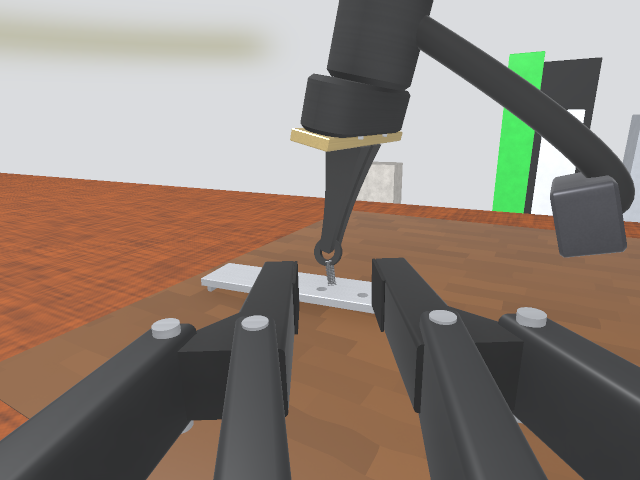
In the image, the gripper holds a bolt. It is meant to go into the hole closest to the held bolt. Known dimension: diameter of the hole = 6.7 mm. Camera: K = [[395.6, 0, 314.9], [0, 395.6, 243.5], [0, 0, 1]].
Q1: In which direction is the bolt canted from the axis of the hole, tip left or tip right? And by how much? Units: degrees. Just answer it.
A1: 6° right
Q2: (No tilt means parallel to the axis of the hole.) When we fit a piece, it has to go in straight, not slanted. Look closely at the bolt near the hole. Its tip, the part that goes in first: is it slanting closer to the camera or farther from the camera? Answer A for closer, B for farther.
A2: A
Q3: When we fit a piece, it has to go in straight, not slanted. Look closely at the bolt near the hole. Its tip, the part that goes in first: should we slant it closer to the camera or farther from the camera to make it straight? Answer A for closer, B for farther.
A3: B
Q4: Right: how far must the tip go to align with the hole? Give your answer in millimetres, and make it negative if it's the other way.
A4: -7
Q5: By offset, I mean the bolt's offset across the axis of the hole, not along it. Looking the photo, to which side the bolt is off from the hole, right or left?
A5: Right
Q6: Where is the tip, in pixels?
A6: (332, 285)
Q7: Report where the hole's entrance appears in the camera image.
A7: (321, 288)
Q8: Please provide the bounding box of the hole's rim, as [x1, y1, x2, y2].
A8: [316, 286, 326, 291]
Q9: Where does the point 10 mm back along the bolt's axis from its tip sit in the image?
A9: (330, 269)
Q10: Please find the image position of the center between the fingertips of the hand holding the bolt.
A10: (329, 249)
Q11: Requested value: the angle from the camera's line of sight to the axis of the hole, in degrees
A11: 66
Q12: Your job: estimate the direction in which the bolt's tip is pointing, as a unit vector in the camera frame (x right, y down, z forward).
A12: [0.11, 0.98, -0.15]
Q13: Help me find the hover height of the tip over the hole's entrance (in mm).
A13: 3
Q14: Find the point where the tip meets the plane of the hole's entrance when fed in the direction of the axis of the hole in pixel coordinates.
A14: (332, 290)
